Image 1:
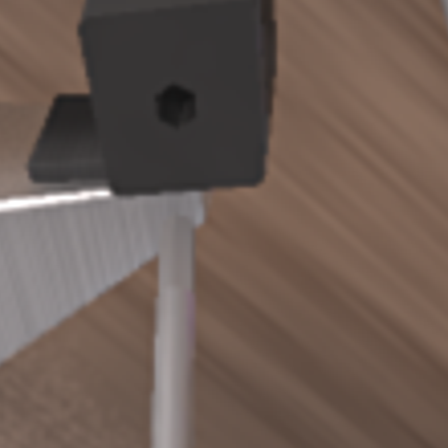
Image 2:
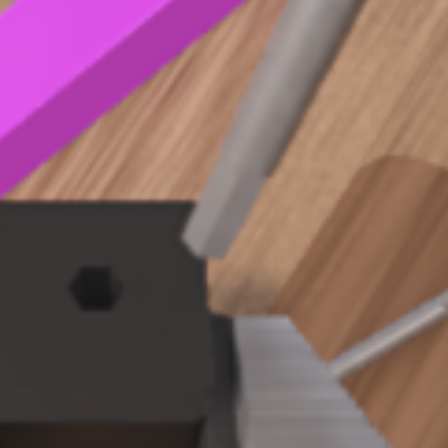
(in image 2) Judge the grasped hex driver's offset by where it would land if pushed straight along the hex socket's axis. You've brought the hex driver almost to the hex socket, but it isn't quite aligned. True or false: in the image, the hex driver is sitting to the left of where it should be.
False
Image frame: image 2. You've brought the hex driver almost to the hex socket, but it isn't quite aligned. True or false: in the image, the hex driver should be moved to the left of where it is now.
True
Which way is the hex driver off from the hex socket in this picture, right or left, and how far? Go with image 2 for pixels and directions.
Right, 8.5 mm
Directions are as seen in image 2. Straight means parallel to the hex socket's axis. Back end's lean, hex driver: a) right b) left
a
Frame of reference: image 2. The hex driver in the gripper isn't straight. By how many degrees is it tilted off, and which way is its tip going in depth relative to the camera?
4°, tip toward the camera
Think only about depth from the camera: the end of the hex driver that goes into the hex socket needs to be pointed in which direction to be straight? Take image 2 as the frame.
Away from the camera
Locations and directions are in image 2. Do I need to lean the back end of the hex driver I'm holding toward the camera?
Yes.
